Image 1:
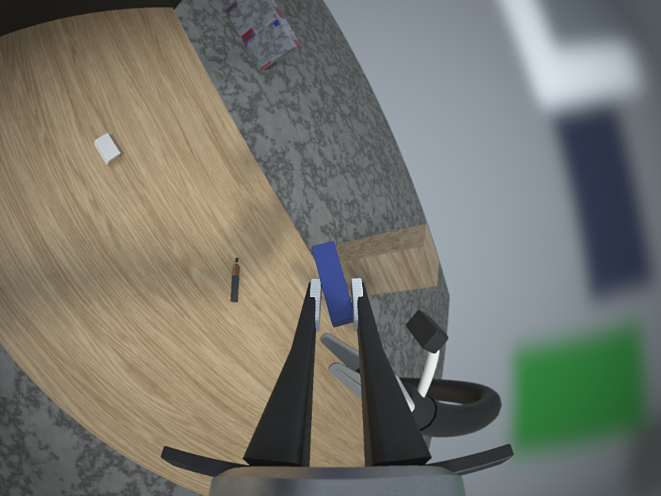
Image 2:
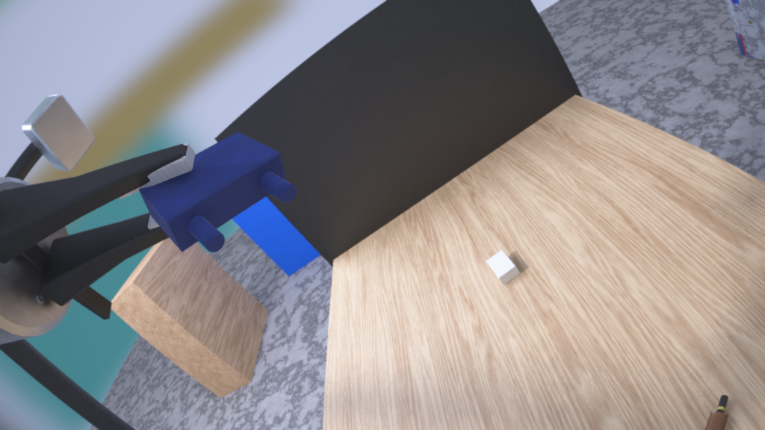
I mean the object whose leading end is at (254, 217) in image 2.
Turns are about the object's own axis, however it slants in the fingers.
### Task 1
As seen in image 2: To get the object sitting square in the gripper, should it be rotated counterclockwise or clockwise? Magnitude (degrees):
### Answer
15° counterclockwise
